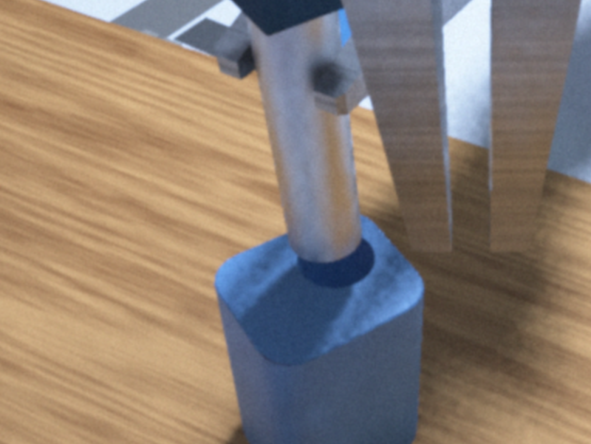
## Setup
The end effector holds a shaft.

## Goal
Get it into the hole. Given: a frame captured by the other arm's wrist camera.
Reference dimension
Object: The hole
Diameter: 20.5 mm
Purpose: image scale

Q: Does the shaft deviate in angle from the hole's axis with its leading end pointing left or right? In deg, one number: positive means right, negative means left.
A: 3

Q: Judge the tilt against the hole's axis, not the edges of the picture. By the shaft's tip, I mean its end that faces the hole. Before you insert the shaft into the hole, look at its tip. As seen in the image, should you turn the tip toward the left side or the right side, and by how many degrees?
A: The left side, 3 degrees

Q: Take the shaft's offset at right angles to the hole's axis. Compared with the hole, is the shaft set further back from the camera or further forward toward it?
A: Further forward

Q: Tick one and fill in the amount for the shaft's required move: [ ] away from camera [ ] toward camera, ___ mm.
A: Away from camera, 3.4 mm

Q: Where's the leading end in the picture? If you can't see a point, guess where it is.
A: (325, 235)

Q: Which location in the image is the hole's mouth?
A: (336, 258)

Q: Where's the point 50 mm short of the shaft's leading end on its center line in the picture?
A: (301, 72)

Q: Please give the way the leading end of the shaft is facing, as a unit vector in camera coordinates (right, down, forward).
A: [0.00, 0.72, 0.69]

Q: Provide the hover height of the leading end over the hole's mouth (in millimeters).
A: 12.7 mm

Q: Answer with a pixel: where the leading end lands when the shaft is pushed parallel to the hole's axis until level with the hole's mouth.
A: (327, 268)

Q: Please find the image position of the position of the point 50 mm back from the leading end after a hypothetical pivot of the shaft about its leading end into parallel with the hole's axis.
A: (315, 72)
